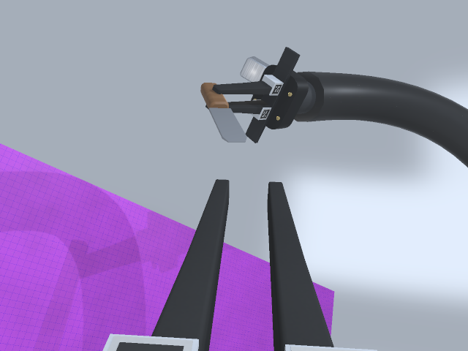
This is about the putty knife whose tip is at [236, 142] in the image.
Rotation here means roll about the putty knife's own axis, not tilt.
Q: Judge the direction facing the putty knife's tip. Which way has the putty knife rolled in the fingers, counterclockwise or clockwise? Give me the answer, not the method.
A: counterclockwise
